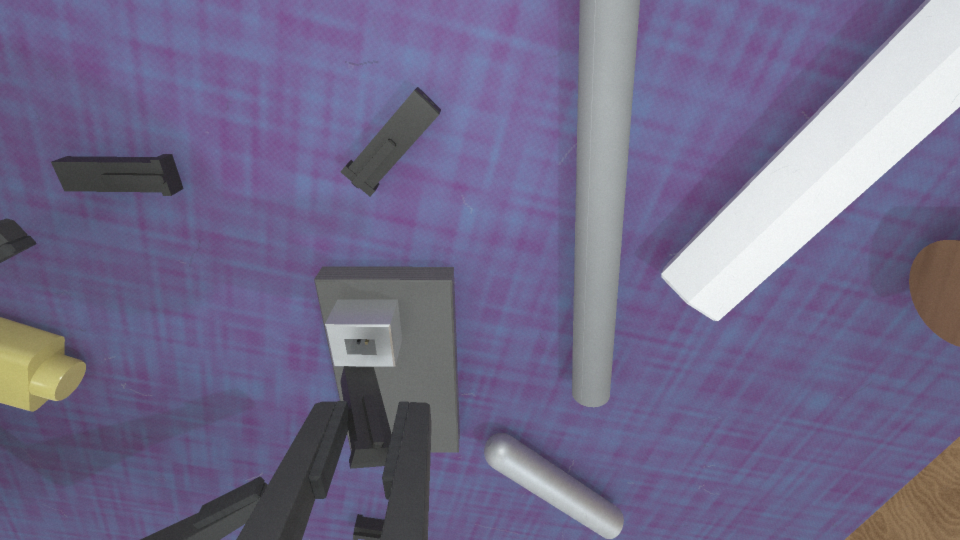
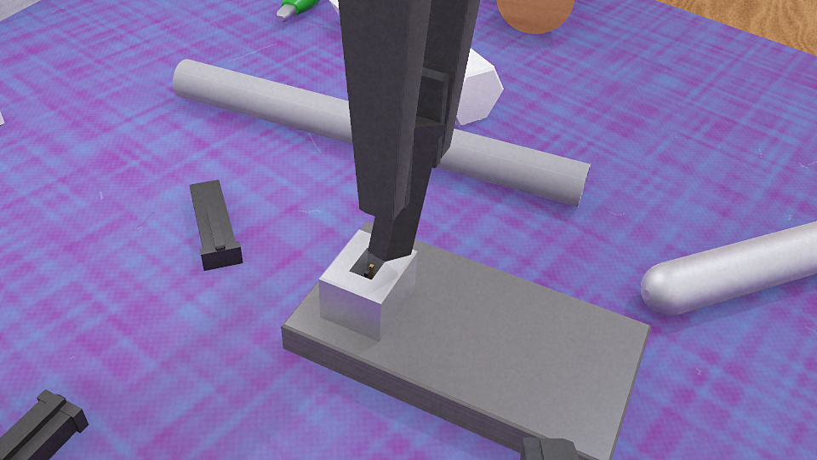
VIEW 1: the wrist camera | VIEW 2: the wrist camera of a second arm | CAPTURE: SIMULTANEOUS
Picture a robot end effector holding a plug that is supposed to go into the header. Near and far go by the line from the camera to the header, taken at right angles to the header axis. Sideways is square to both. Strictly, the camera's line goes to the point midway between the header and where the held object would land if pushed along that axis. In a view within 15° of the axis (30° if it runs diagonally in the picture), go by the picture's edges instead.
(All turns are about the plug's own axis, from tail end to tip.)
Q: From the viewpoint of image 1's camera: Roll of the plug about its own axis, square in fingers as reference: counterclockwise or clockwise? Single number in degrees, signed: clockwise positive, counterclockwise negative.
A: 19
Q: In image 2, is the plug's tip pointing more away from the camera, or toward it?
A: Away
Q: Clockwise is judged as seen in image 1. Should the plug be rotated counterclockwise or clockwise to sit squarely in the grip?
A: Counterclockwise
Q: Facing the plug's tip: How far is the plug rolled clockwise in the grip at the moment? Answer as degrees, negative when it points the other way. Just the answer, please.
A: -19
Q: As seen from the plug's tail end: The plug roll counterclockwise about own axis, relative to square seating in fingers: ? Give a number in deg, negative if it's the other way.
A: -19
